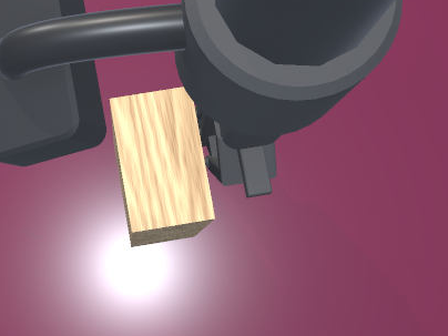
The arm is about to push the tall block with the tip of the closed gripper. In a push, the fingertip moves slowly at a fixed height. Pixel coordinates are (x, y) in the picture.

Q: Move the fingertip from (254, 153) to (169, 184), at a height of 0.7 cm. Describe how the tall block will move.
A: It slides along with almost no turn.
